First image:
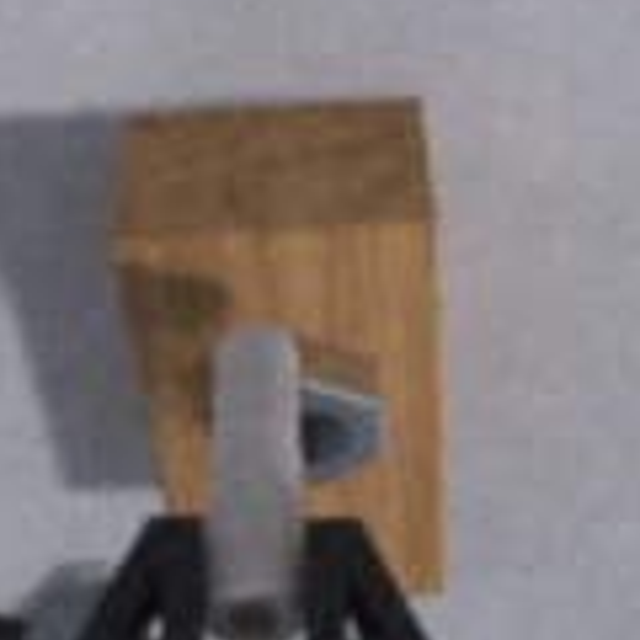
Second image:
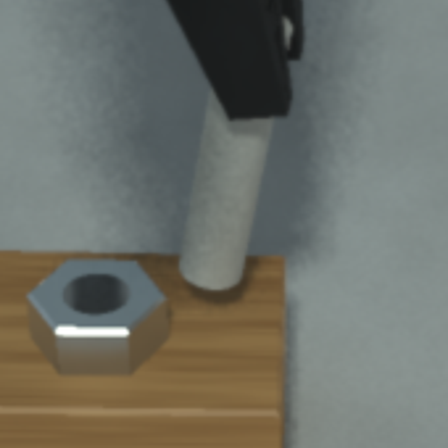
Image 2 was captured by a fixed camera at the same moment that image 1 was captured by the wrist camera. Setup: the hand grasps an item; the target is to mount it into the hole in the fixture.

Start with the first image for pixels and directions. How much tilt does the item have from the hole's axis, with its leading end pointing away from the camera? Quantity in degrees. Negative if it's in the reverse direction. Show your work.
If it were straight, the item would be seen about 45° from end-on
It's seen about 35° from end-on
Its tail end leans 45 - 35 = 10° nearer to the camera, so its leading end points further from the camera
Answer: +10
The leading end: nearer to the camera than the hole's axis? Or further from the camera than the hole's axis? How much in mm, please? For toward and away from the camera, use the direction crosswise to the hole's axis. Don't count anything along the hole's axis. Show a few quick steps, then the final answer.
The first image: leading end at [257, 355], hole at [310, 438]
The second image: leading end at [210, 269], hole at [96, 293]
Let g be the gap along the axis, d the offset away from the first image's camera, and s the offset to the right in the first image
s ≈ -4.5 mm
In the first image it looks -7.1 mm out along the axis: 0.75 g + 0.66 d + 0.02 s = -7.1
In the second image it looks 12.1 mm across the axis (right is positive): -0.98 d - 0.19 s = 12.1
Solving: g = 0.8 mm, d = -11.5 mm
Answer: Nearer, 11.5 mm
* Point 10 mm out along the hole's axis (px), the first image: [313, 526]
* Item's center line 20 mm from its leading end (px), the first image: [254, 512]
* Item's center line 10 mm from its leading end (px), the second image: [224, 194]
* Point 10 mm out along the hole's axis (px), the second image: [91, 216]
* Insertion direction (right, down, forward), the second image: [-0.07, 0.74, 0.67]
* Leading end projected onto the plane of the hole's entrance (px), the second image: [210, 274]
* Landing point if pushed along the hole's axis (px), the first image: [257, 349]
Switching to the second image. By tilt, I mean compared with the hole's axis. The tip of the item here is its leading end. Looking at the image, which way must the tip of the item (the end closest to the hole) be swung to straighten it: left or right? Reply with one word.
right
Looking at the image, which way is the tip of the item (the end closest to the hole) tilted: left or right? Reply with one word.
left
